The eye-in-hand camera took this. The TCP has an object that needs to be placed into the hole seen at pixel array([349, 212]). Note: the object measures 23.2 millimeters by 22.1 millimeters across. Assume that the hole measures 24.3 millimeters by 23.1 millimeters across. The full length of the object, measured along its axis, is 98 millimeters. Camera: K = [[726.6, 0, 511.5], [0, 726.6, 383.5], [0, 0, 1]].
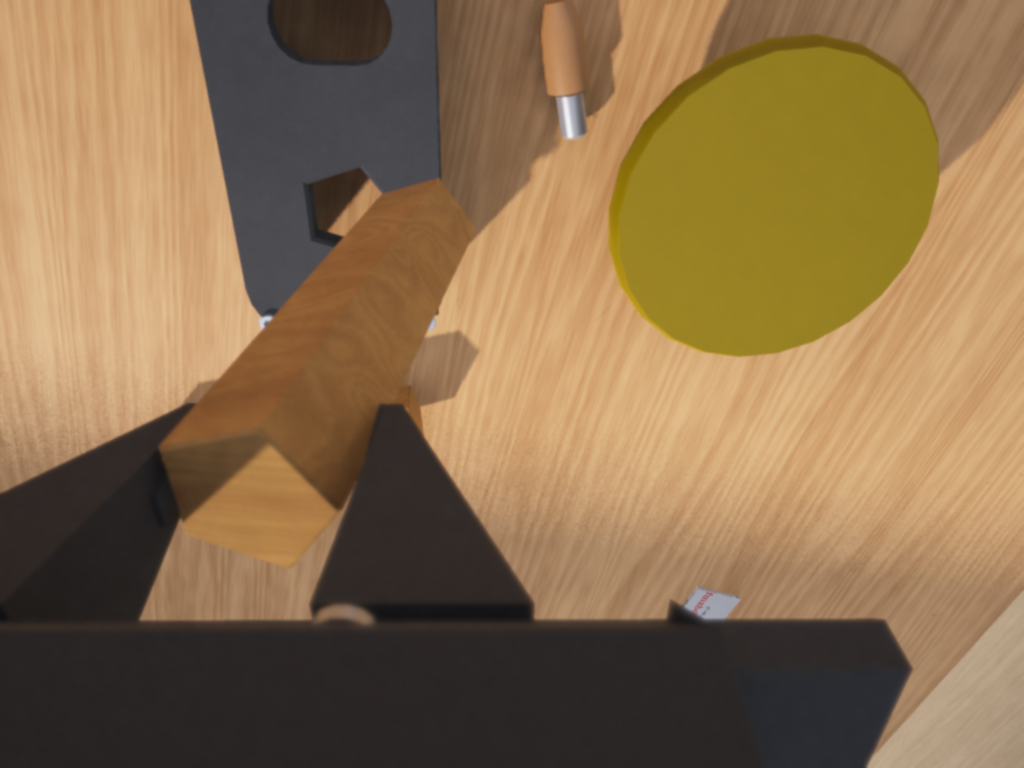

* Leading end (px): (425, 225)
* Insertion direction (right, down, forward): [-0.06, -0.55, 0.83]
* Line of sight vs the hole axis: 22 deg
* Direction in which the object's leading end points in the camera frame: [0.13, -0.53, 0.84]
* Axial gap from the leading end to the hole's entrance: 29.1 mm
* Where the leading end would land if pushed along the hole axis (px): (429, 185)
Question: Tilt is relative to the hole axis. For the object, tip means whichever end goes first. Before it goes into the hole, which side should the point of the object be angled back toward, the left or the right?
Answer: It should be angled back toward the left.
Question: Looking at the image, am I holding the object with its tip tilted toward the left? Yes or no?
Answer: No
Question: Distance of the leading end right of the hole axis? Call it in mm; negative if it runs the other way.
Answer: 19.2
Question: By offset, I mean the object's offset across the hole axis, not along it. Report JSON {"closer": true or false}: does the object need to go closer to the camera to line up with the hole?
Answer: {"closer": false}
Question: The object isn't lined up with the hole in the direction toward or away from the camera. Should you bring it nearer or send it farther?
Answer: Farther
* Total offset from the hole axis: 23.5 mm
